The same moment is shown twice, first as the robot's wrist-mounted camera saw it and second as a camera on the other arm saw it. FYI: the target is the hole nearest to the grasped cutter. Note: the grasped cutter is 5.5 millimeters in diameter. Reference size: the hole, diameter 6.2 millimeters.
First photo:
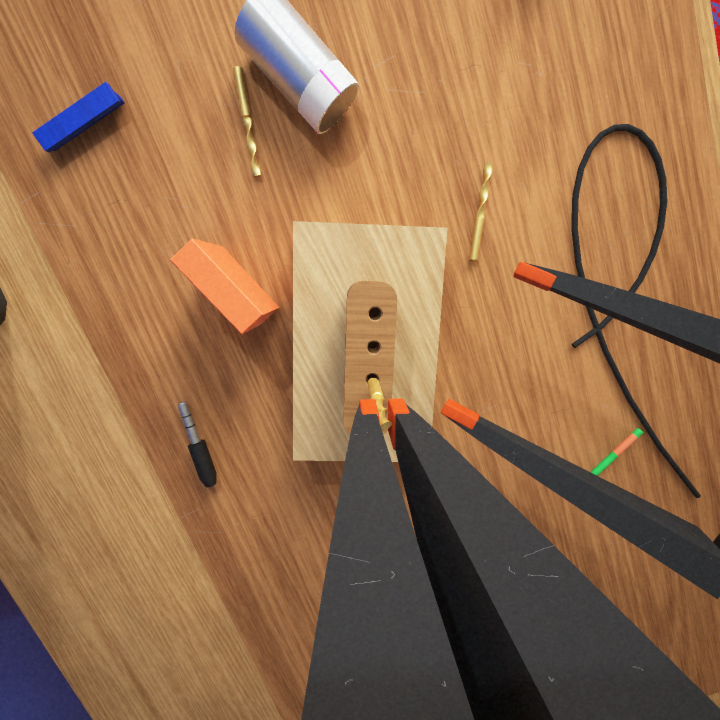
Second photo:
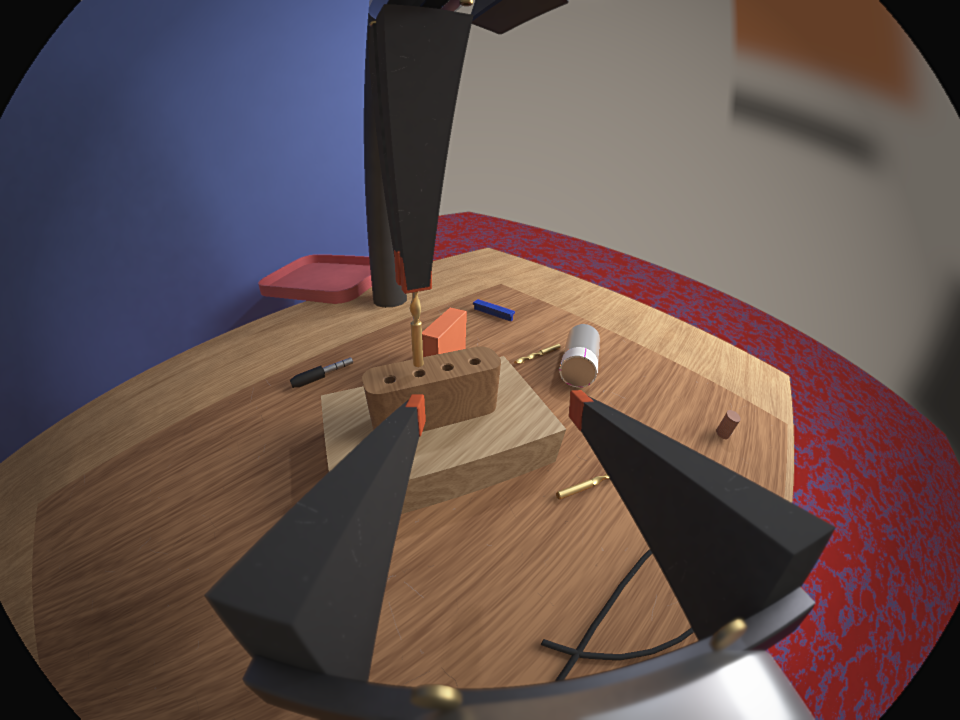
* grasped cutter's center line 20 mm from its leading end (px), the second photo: [416, 332]
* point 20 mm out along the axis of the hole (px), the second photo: [416, 341]
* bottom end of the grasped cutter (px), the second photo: [418, 364]
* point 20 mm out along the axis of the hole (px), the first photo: [375, 391]
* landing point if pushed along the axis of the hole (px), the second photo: [418, 373]
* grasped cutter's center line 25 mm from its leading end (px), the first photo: [377, 398]
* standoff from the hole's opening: 5.5 mm
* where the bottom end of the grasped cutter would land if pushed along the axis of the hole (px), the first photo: [372, 380]
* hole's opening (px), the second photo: [418, 373]
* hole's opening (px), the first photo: [372, 380]
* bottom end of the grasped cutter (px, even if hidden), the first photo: [373, 383]
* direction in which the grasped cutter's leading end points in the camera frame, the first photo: [-0.04, -0.20, 0.98]
